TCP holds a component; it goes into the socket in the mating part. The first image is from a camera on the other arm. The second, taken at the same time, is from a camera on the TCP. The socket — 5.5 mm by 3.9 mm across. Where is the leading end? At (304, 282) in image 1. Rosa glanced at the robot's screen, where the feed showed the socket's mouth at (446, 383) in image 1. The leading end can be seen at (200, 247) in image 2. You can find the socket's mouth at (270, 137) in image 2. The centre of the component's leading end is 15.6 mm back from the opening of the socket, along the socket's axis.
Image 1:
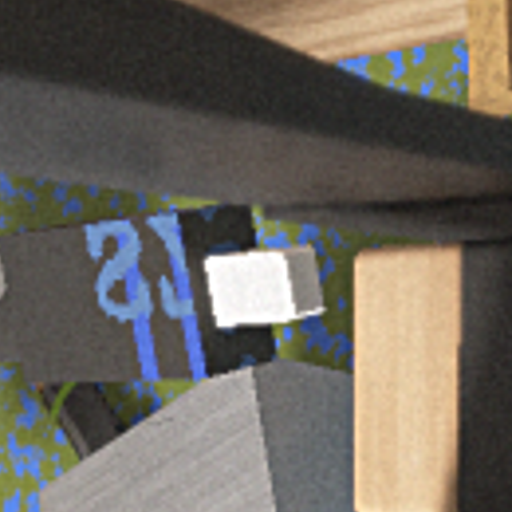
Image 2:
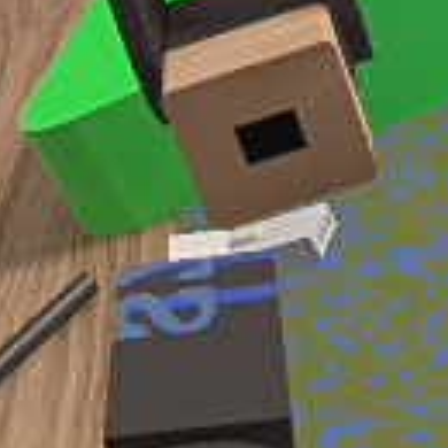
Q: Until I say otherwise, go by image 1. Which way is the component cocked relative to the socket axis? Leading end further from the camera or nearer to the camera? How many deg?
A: further, 3°
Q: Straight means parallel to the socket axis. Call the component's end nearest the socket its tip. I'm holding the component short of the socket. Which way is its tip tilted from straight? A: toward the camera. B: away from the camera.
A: B
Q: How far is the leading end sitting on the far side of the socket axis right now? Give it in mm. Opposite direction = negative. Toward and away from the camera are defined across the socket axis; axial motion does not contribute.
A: +1
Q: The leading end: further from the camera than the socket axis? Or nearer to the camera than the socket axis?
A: further
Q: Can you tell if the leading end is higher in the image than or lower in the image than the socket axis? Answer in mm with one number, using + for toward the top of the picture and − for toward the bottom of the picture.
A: +7
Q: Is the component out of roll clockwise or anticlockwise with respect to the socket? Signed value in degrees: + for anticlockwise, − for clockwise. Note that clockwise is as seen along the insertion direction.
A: -12
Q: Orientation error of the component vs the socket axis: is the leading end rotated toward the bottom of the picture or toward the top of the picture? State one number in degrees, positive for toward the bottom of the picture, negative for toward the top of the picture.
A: -1
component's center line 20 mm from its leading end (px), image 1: (136, 295)
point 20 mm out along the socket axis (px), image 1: (261, 382)
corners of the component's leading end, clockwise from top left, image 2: (173, 235), (223, 230), (227, 259), (178, 265)
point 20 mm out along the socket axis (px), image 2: (281, 245)
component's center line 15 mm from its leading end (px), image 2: (201, 337)
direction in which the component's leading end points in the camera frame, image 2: [-0.01, -0.38, 0.93]
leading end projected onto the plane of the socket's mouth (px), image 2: (200, 164)
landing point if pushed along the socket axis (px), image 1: (451, 273)
